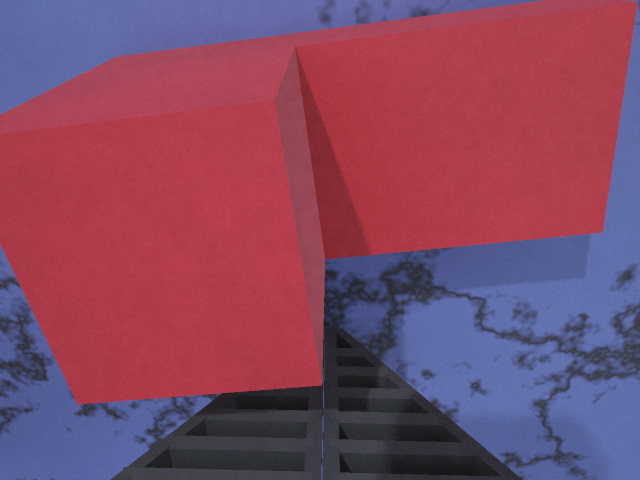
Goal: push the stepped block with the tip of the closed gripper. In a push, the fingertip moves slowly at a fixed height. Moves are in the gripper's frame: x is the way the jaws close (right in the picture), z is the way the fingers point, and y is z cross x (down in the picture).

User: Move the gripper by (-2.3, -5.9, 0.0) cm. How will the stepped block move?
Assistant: It slides, and turns clockwise by about 35° (seen from above).

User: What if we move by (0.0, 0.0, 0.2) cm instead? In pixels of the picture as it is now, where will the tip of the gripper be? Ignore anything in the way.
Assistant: (324, 343)
